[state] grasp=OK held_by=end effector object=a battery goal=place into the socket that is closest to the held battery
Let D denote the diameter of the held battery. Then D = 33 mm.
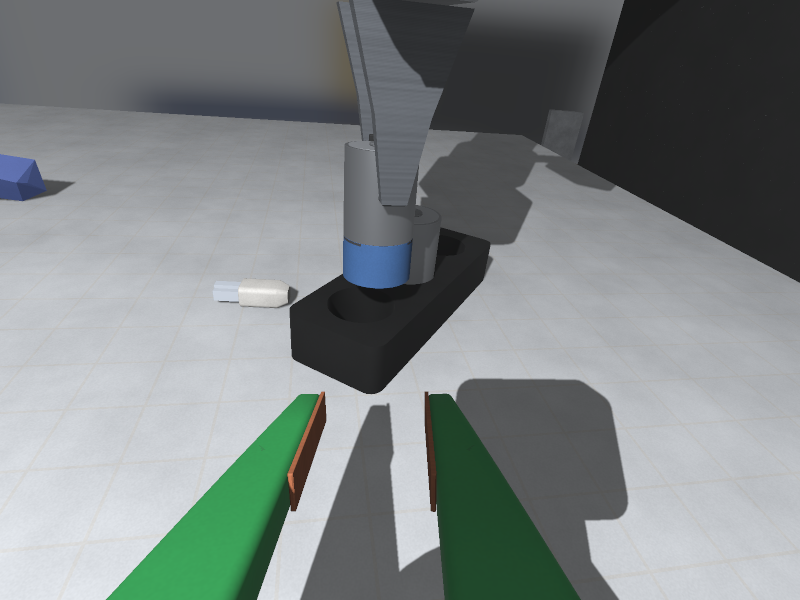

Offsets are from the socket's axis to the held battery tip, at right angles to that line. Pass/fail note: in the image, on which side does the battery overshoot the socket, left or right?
Right
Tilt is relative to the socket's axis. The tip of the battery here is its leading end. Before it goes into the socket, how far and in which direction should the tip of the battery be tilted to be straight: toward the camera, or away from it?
4° away from the camera
